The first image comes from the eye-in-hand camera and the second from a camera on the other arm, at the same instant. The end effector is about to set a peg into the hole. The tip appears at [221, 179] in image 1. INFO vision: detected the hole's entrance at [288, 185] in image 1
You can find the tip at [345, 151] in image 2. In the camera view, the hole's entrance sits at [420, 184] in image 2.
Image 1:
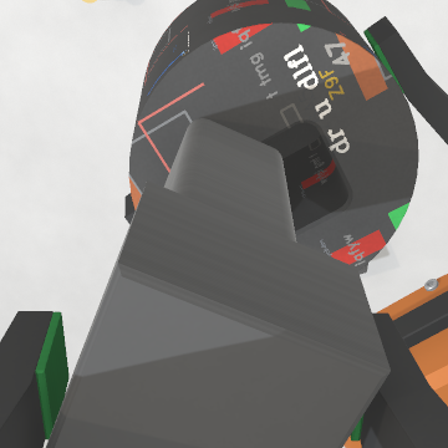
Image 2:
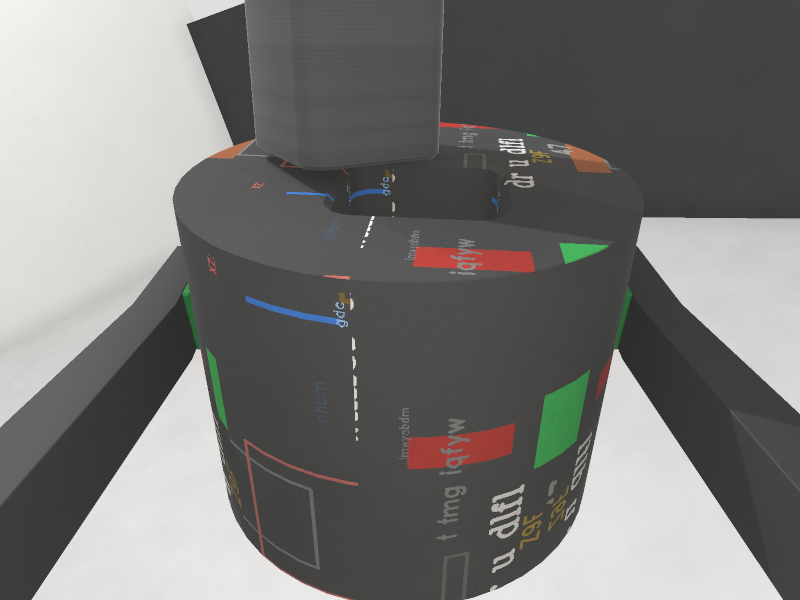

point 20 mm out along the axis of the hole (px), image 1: [296, 218]
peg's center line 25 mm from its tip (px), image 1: [218, 212]
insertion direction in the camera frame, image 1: [-0.02, -0.57, 0.82]
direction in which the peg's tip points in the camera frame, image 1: [0.04, -0.50, 0.86]
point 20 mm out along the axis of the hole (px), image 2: [423, 51]
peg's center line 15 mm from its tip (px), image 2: [343, 60]
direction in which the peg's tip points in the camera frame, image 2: [-0.02, 0.91, 0.41]
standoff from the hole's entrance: 2 mm
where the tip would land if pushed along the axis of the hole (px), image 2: [346, 161]
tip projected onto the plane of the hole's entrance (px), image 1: [220, 177]
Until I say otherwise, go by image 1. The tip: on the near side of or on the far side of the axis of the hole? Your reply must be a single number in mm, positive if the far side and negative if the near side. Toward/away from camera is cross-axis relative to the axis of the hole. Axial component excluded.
-6
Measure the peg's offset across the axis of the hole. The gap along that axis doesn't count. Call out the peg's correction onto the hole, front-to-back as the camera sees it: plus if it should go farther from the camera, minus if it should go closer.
+6 mm
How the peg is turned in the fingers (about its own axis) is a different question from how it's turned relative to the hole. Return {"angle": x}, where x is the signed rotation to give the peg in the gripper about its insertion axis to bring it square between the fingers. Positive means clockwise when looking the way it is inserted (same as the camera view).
{"angle": -22}
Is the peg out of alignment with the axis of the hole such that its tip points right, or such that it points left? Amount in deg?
2° right
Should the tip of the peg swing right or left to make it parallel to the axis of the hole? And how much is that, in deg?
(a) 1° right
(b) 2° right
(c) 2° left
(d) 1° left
c
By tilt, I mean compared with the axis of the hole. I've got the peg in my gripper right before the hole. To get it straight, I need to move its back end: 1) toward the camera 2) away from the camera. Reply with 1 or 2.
2
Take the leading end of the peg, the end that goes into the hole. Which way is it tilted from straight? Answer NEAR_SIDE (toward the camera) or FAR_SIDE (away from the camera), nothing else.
FAR_SIDE
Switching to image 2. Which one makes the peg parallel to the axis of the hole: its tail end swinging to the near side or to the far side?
near side
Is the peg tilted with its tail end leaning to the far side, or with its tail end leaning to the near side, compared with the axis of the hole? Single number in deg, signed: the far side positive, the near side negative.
6
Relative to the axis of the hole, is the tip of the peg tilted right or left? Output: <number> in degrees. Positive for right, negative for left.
-1
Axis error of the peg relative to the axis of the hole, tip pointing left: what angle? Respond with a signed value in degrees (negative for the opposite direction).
1
